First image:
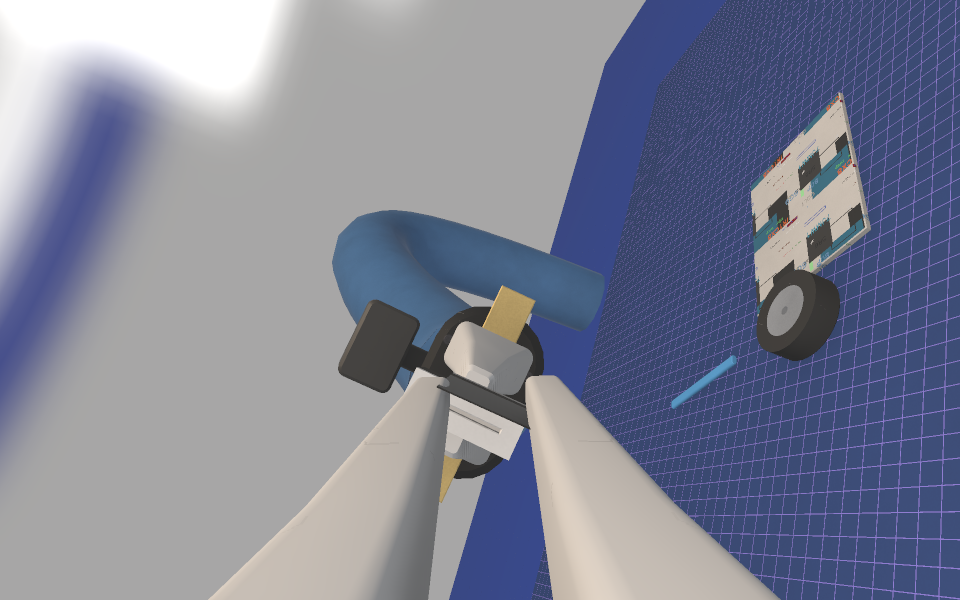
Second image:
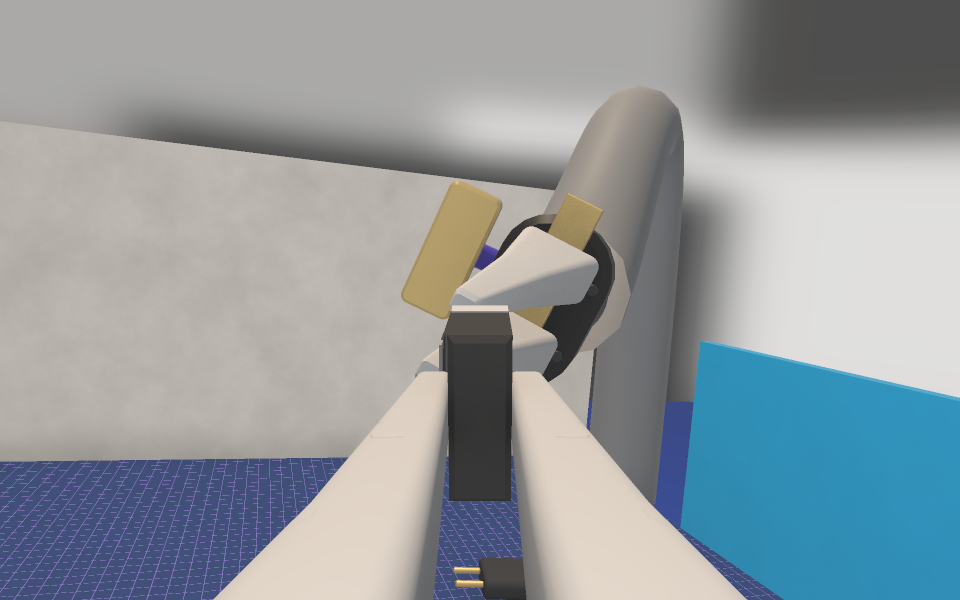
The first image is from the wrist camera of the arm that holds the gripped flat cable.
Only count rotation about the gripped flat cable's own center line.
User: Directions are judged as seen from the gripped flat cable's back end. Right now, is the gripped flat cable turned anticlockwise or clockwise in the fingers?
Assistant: clockwise
